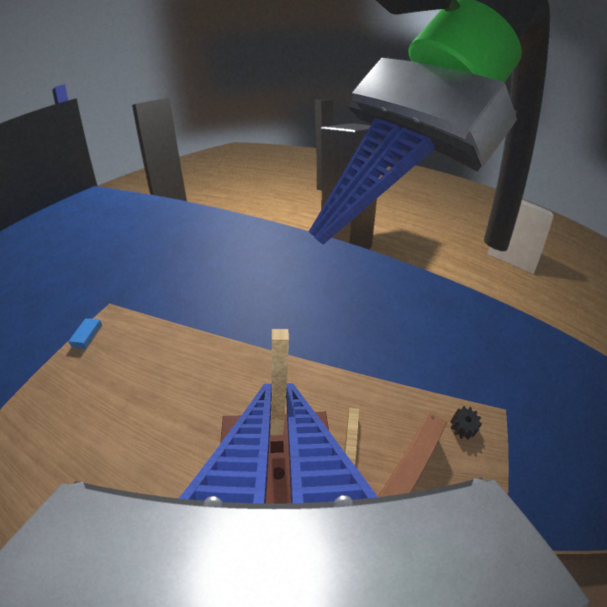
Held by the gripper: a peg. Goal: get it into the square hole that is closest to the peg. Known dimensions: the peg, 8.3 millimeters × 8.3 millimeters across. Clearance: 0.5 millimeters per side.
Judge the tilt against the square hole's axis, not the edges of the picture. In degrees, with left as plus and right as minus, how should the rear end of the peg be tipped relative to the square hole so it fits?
+2°
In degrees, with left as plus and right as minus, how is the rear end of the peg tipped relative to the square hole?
-2°
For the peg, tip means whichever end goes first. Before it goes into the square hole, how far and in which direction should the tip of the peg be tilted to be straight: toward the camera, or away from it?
5° away from the camera
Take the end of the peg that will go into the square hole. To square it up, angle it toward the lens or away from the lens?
Away from the lens
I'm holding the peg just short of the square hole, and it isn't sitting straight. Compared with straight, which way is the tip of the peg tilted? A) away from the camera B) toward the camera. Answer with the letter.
B
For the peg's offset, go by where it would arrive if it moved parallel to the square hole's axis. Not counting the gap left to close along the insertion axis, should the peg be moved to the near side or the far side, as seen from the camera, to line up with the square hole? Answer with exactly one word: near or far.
near
